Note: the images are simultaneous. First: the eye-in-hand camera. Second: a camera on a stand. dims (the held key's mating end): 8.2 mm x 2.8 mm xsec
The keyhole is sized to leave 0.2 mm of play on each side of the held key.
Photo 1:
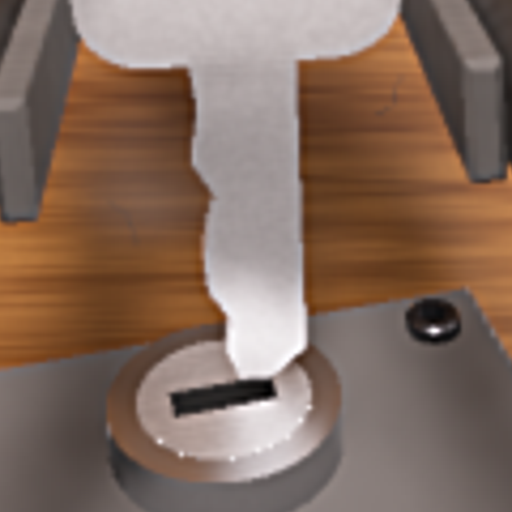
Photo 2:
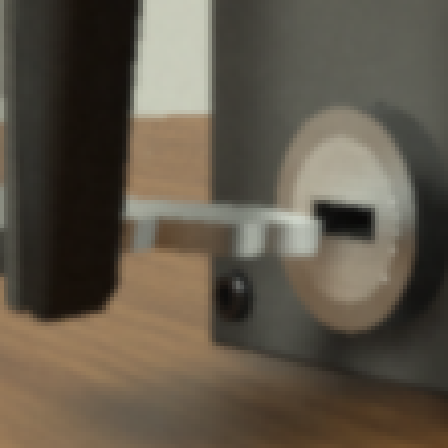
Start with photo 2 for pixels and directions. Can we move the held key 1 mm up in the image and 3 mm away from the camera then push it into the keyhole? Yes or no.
No. That move goes the wrong way. Tilt the held key's tail end 6.8° down in the image, pivoting on its tip. Roll it 9.2° counterclockwise, as seen from its tail end. Move the held key 1 mm up in the image and 3 mm toward the camera. Then push it straight in.
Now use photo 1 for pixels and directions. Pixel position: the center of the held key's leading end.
(255, 365)
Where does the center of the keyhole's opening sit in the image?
(223, 396)
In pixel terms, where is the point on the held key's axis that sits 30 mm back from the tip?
(239, 52)
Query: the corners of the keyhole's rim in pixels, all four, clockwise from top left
(168, 393), (270, 374), (279, 399), (174, 418)
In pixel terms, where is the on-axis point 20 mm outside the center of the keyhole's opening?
(207, 175)
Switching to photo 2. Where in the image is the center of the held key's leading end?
(310, 234)
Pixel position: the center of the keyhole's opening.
(343, 220)
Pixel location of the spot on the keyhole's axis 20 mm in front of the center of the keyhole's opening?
(151, 238)
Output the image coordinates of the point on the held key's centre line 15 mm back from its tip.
(170, 227)
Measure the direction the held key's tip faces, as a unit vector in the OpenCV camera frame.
[0.84, -0.02, 0.54]
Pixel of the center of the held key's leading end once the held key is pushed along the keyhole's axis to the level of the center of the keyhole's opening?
(321, 233)
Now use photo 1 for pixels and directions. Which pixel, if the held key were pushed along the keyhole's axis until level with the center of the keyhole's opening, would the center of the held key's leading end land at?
(256, 378)
